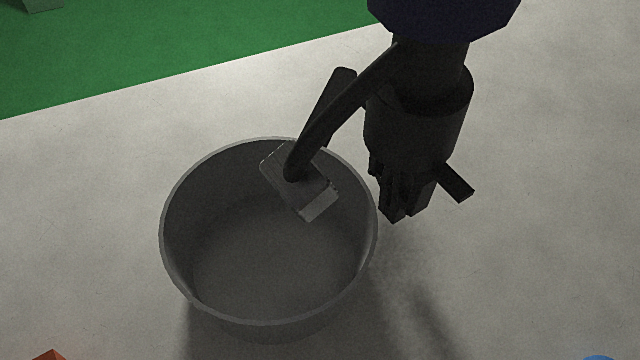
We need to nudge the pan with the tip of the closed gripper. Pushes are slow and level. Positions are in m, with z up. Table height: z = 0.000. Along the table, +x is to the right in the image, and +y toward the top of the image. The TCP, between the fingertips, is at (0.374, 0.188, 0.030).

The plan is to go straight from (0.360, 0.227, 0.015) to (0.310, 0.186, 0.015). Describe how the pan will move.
It slides along with almost no turn.
